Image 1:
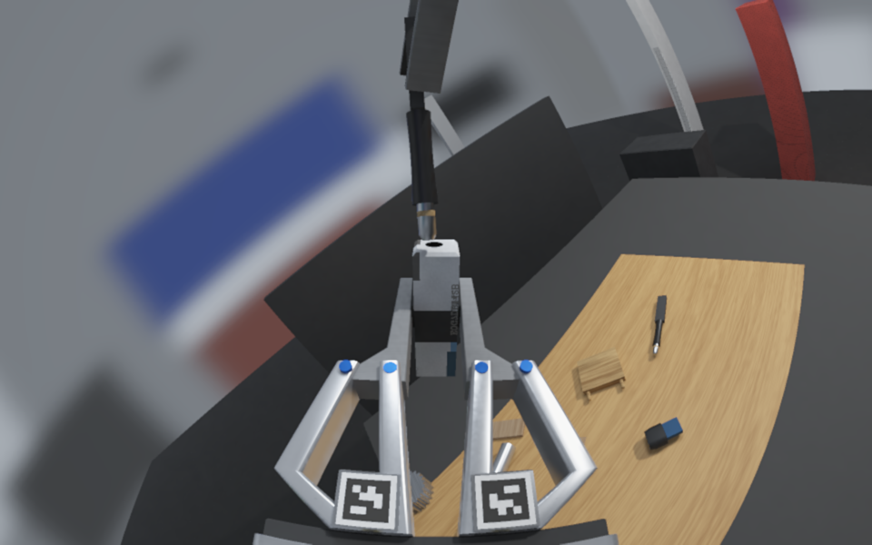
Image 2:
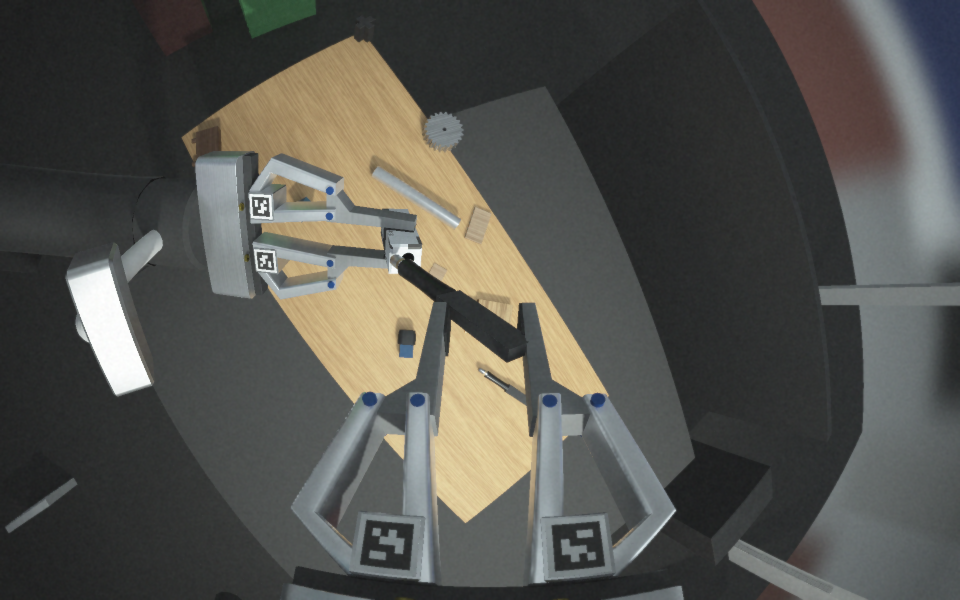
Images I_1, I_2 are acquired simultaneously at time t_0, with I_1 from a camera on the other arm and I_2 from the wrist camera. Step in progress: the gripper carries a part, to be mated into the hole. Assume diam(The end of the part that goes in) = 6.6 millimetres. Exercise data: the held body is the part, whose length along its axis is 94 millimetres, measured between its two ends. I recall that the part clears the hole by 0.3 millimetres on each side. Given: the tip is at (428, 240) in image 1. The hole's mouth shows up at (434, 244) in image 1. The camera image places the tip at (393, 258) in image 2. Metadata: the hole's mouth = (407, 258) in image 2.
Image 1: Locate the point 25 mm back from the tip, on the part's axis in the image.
(423, 174)

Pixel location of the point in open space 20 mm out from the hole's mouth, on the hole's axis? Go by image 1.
(434, 194)

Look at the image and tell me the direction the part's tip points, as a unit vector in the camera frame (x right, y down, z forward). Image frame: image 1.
[0.08, 1.00, 0.05]

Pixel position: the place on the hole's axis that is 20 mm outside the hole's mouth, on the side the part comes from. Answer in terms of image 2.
(413, 276)

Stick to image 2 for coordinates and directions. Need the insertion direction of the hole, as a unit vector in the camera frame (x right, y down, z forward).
[-0.30, -0.53, 0.80]

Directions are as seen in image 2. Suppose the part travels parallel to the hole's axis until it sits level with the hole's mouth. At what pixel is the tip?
(392, 255)

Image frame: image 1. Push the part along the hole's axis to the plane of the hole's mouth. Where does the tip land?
(428, 251)

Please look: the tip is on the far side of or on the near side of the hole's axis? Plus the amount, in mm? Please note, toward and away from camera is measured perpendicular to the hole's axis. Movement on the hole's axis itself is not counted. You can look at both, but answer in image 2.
Near side, 4.6 mm

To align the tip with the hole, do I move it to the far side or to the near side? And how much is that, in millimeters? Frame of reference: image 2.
Far side, 4.6 mm

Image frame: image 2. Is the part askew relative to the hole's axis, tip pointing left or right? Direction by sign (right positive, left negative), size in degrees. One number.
-21

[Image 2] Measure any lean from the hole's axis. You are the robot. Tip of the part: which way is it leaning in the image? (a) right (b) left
b

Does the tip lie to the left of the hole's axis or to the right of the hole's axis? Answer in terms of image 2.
Left

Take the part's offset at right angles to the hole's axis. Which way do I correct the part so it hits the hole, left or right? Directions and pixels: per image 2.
right

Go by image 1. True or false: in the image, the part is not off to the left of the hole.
False
